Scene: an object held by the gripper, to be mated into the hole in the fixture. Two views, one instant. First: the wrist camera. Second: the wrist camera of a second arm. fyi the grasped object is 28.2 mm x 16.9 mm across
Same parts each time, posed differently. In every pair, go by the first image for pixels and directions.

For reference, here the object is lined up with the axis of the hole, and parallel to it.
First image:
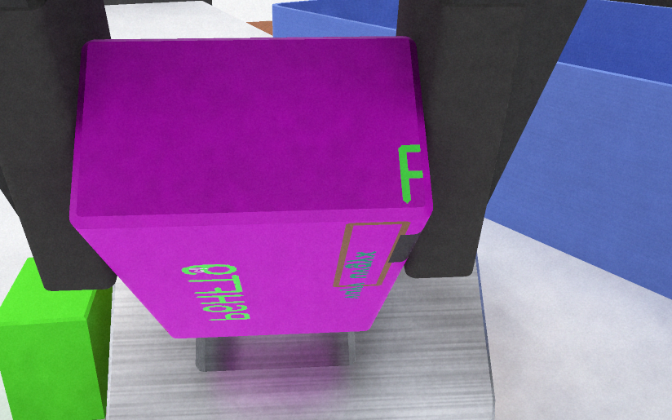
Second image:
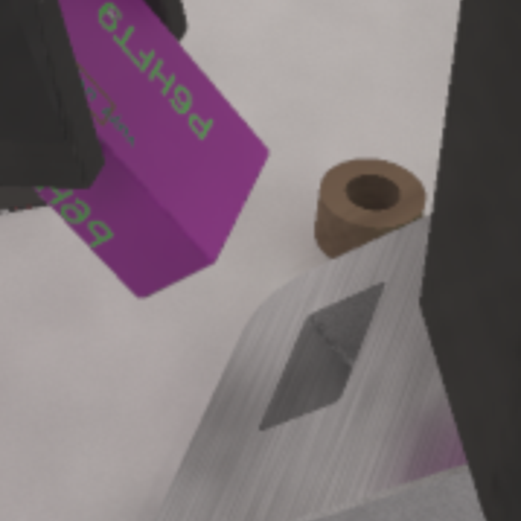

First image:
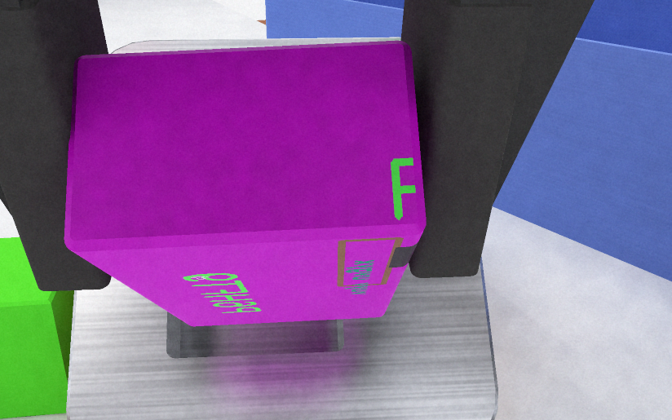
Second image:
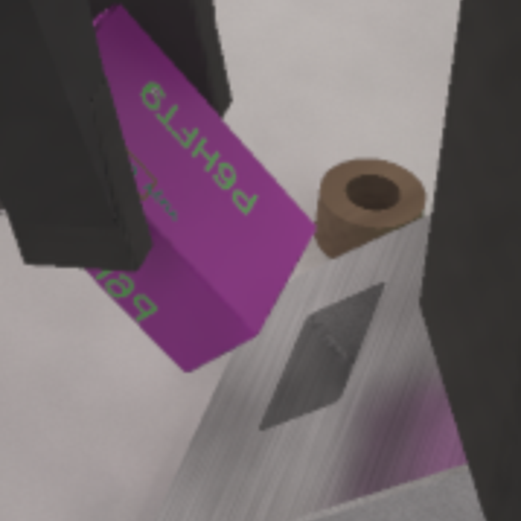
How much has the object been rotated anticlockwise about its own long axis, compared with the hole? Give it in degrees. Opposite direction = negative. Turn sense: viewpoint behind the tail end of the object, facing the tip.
0

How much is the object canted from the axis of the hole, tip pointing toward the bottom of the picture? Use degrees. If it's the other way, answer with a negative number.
-4

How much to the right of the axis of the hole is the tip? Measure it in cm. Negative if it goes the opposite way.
0.51

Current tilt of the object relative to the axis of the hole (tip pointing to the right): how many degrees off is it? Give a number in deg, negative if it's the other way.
3

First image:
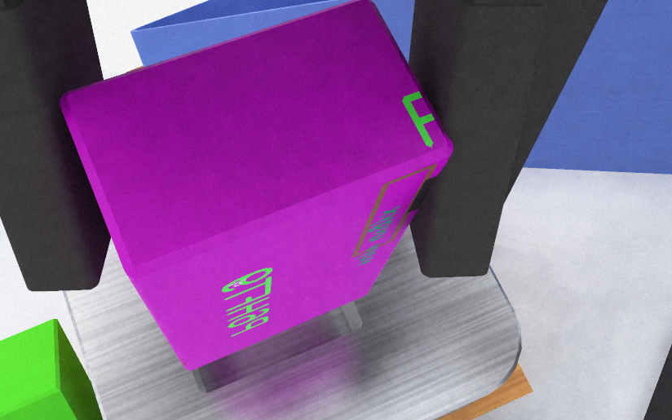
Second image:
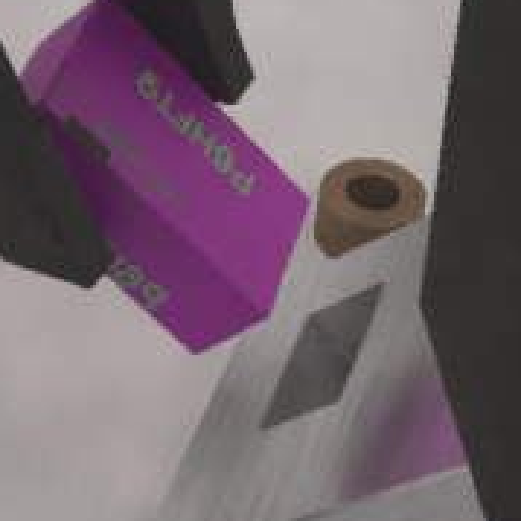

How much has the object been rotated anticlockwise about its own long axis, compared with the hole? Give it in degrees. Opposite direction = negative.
2

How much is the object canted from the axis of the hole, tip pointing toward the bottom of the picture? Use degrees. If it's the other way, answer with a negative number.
-1

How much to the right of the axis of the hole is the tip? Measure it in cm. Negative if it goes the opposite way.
-0.01

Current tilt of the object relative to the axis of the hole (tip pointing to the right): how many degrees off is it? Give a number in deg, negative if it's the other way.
-4

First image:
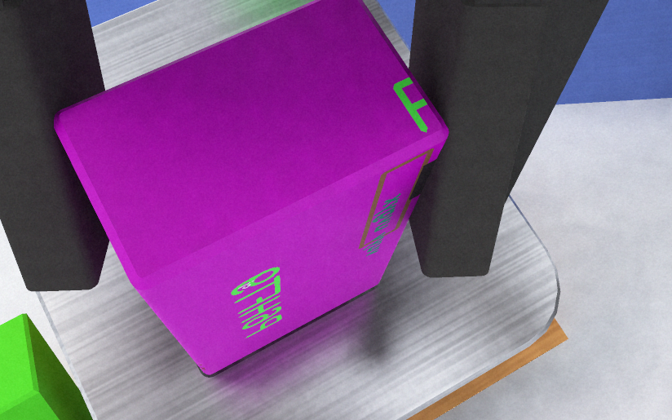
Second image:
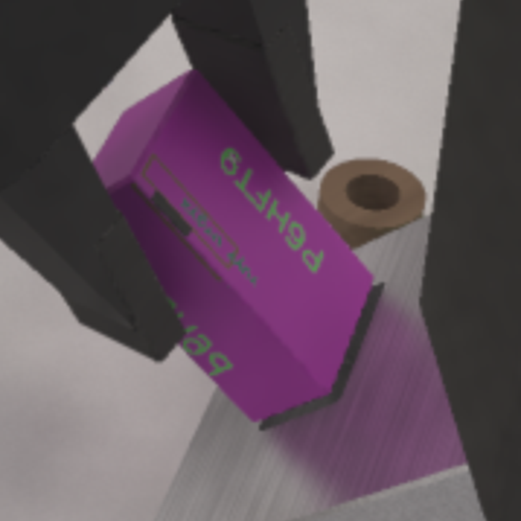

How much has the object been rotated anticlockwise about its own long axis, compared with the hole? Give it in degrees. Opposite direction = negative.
0

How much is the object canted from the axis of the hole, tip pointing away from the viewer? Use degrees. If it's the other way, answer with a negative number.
0

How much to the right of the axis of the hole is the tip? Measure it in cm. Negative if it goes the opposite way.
0.01

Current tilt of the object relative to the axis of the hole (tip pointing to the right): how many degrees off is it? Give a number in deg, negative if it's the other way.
0

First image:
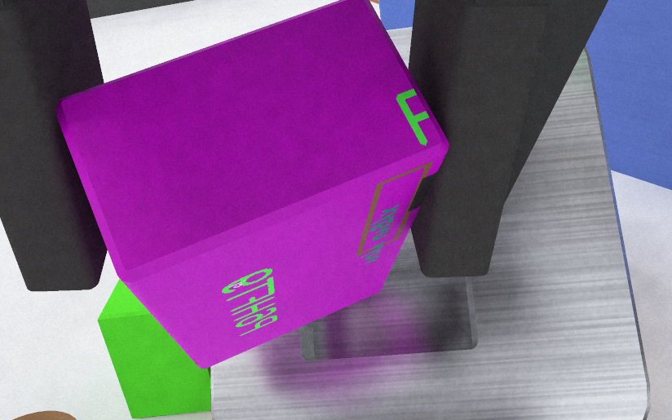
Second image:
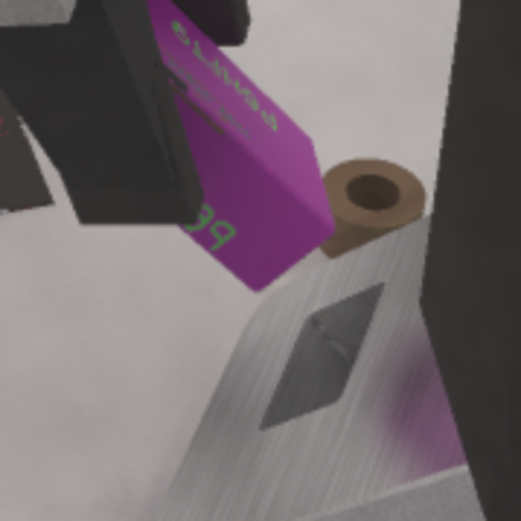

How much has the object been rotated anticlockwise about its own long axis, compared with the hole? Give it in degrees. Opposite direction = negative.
22

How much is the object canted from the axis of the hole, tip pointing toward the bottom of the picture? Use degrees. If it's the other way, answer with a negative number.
2

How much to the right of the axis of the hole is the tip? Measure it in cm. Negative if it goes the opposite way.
-1.52

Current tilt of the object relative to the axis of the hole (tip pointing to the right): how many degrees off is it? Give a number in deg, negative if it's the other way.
-11
